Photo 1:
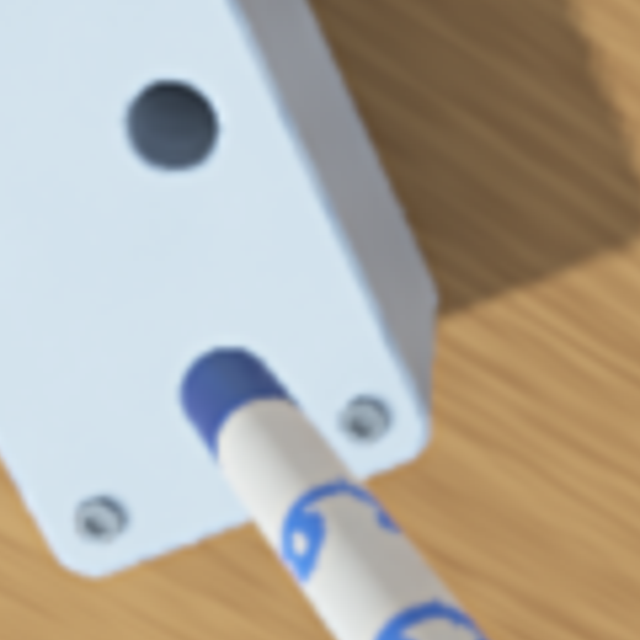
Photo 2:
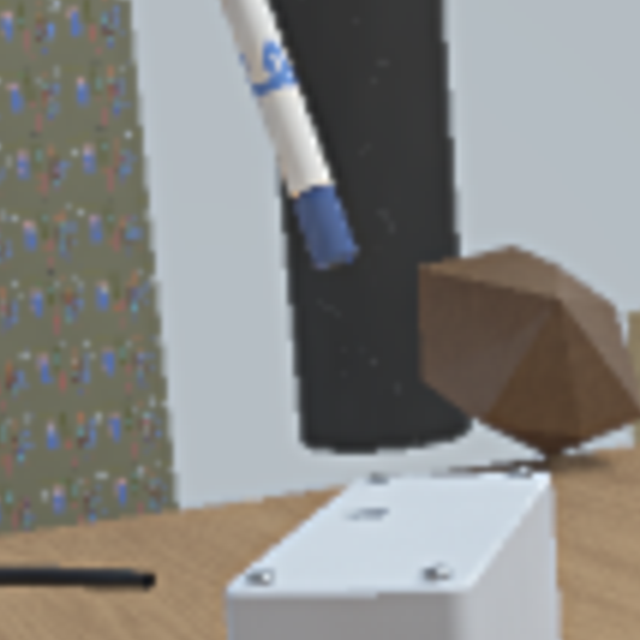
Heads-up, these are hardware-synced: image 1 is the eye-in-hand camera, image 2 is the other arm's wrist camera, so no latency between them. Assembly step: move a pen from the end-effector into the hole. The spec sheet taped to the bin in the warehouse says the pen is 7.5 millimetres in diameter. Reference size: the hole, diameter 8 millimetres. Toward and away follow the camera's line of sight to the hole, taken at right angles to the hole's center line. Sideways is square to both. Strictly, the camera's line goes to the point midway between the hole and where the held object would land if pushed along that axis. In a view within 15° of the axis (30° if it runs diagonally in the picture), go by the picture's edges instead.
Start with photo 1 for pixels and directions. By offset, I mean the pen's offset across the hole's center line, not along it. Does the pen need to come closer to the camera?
Yes.
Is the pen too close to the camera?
No.
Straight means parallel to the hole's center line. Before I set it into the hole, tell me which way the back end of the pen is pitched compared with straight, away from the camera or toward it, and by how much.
Toward the camera by 7°
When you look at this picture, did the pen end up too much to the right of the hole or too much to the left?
right
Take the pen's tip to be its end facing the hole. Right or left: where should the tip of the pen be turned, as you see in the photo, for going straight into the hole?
right
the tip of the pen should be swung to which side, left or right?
right
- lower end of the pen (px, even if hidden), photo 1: (225, 389)
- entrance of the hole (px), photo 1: (173, 126)
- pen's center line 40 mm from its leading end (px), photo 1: (368, 582)
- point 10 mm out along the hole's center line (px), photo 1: (162, 160)
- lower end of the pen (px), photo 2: (337, 263)
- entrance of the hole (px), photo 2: (363, 513)
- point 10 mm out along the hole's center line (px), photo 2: (359, 456)
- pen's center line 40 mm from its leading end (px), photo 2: (259, 46)
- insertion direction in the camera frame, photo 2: [0.09, 0.98, 0.19]
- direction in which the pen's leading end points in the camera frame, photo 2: [0.34, 0.94, 0.00]
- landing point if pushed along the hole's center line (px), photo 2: (355, 503)
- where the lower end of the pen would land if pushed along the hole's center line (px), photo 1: (261, 215)
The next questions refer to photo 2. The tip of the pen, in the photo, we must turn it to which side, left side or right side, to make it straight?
left
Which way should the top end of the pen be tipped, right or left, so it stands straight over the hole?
It should be tipped right.
